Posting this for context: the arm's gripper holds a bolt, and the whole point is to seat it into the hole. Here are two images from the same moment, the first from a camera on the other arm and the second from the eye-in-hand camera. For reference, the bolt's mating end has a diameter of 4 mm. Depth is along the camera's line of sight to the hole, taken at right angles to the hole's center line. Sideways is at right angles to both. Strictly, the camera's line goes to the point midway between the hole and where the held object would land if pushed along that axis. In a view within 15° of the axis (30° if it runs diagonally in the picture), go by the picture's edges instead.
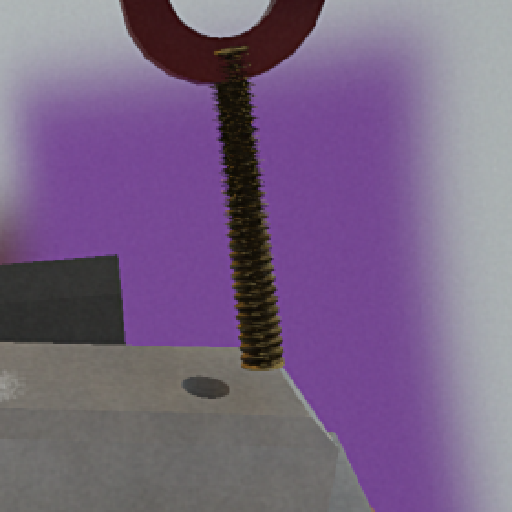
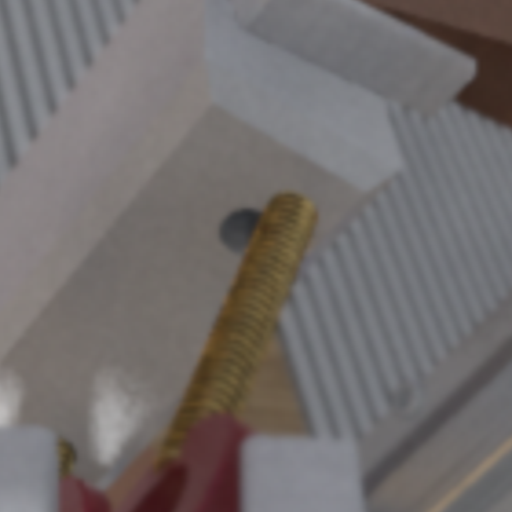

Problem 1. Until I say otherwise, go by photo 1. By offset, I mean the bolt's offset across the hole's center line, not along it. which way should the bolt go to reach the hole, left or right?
left
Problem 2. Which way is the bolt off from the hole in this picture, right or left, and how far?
Right, 4.8 mm
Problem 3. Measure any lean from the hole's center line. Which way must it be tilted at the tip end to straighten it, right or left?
left
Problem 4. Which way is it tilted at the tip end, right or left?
right
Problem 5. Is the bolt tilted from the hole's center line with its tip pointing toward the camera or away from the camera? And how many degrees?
Toward, 10 deg
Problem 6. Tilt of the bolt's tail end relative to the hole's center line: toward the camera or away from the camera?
Away
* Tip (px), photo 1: [263, 366]
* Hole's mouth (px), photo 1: [205, 386]
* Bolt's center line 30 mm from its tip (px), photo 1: [226, 37]
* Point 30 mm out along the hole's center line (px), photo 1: [242, 61]
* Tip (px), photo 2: [292, 211]
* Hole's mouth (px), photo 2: [247, 232]
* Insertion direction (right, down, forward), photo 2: [0.08, -0.54, 0.84]
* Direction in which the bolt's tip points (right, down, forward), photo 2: [0.35, -0.52, 0.78]
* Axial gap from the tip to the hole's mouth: 2.6 mm
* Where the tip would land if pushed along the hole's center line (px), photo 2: [290, 192]
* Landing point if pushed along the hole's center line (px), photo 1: [259, 390]
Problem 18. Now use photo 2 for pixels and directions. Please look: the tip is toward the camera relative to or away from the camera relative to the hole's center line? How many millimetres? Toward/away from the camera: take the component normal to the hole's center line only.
Toward, 3.5 mm
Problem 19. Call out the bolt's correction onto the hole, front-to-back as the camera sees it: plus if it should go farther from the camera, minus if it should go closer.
+3.5 mm
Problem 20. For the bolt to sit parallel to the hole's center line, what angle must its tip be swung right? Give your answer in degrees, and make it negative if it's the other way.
-16
